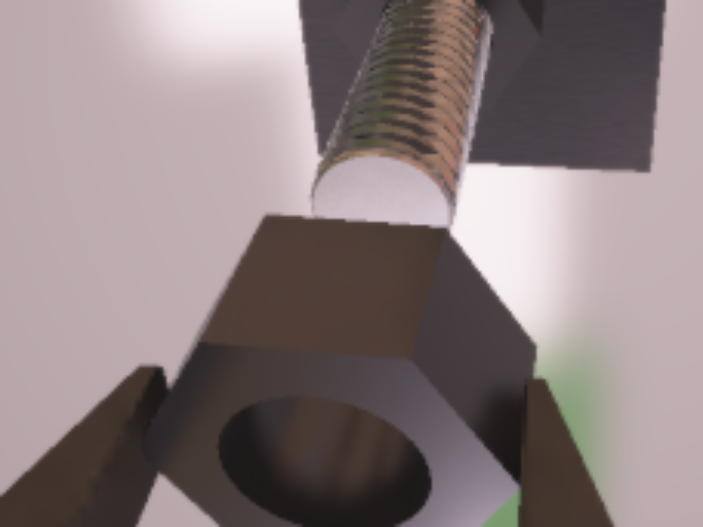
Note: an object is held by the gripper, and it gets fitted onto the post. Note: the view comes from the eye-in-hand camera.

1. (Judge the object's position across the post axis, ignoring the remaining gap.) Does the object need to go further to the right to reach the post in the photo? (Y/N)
N
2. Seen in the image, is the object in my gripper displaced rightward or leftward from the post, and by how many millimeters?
Rightward, 3.2 mm
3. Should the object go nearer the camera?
No
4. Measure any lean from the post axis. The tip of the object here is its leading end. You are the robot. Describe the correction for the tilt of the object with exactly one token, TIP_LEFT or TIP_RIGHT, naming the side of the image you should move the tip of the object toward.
TIP_LEFT
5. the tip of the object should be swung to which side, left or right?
left
